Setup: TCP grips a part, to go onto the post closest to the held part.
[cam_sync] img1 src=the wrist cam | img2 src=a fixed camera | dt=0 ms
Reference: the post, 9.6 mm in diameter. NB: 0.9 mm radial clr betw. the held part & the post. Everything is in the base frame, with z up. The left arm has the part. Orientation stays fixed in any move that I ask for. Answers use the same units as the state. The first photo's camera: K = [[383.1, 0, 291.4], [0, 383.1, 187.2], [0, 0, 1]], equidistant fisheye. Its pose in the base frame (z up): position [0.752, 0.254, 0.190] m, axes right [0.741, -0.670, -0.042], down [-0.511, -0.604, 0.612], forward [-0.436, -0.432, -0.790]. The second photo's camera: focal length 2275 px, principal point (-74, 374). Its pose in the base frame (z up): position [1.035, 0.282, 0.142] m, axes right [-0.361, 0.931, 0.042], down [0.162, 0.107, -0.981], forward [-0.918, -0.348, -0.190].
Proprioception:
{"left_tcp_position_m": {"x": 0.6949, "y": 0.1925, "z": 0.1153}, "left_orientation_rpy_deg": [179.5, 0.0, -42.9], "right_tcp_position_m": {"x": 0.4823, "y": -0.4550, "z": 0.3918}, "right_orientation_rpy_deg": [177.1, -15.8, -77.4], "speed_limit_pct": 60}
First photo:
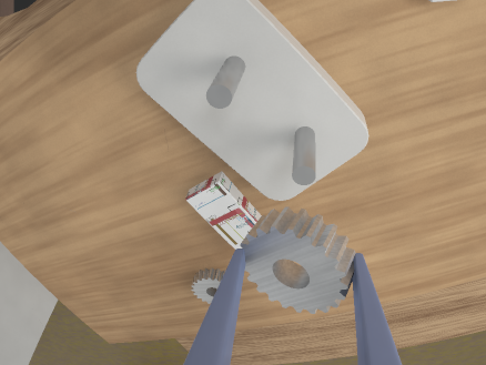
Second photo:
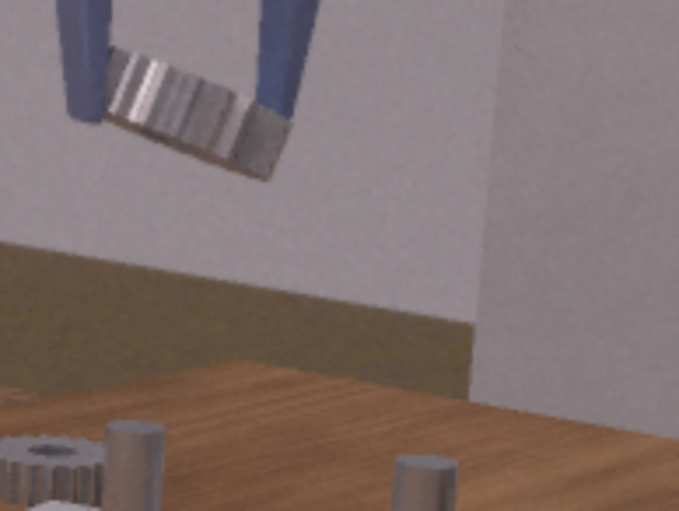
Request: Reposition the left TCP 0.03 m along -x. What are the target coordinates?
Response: {"x": 0.6649, "y": 0.1925, "z": 0.1153}
